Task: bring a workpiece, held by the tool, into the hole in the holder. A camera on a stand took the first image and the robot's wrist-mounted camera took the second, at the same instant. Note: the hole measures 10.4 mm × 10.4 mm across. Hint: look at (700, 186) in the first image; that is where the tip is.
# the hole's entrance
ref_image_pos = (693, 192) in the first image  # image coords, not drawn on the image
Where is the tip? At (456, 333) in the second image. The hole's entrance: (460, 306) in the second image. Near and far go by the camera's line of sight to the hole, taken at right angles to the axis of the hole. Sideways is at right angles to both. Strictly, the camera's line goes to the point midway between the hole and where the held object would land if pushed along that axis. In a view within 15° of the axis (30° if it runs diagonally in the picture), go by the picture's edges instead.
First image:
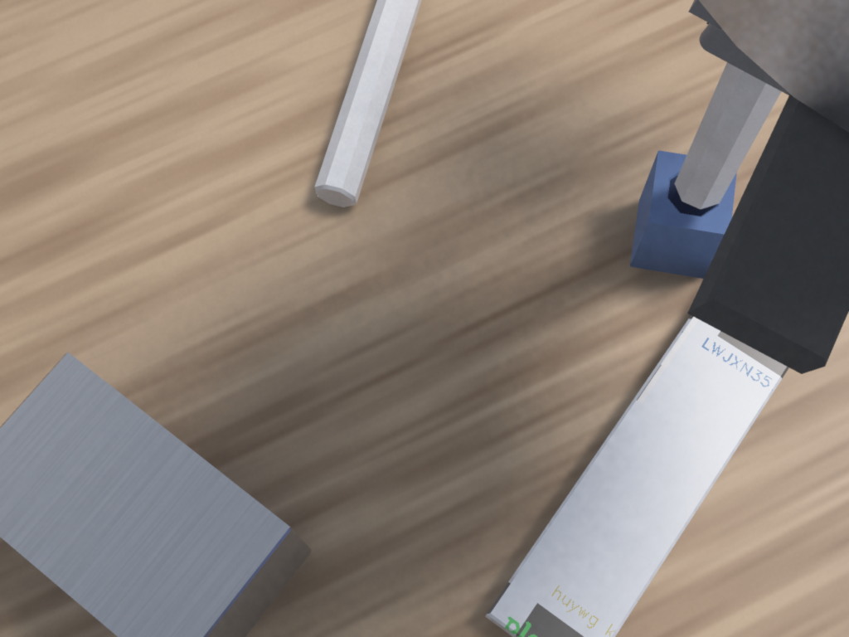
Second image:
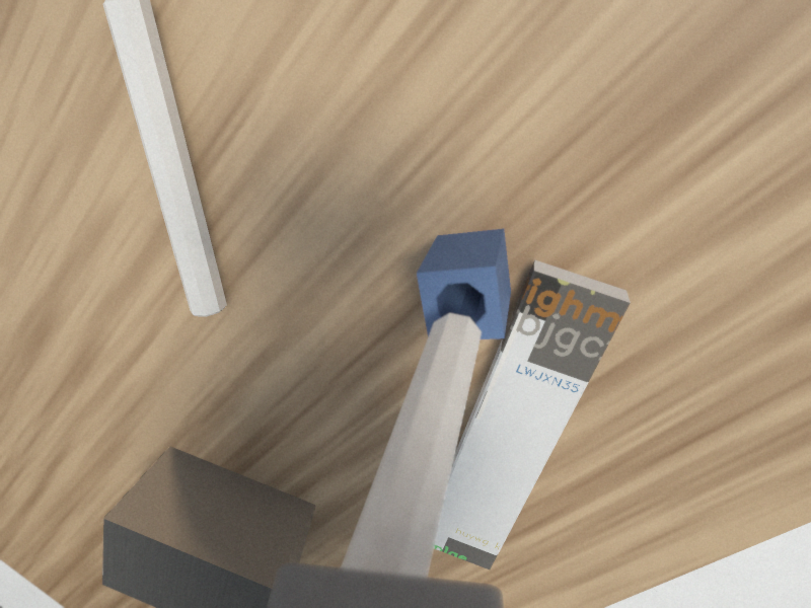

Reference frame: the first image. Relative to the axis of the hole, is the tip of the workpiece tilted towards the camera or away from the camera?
away

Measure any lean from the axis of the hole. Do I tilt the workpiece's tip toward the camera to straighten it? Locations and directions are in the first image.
Yes.

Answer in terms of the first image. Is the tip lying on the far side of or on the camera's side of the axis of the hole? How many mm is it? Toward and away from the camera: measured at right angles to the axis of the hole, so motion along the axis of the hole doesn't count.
2 mm to the camera's side

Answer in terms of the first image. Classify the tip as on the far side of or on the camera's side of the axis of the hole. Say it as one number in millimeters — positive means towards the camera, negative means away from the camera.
+2

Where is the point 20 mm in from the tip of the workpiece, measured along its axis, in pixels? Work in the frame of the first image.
(720, 145)

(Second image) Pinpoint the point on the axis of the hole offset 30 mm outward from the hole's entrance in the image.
(436, 380)

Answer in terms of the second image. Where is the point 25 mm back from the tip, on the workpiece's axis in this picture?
(433, 409)

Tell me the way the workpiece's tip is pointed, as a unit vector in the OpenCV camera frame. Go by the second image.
[0.23, -0.47, 0.85]

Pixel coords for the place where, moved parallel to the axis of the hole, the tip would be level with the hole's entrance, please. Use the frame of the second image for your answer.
(461, 316)

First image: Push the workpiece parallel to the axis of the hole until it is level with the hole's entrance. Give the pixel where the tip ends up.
(692, 202)

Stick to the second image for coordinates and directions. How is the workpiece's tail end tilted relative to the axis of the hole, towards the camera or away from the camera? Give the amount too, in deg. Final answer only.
3.0° away

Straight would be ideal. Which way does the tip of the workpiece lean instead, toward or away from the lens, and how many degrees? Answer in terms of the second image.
Toward the lens, 3.0°

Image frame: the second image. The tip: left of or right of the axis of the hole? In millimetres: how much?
1 mm right
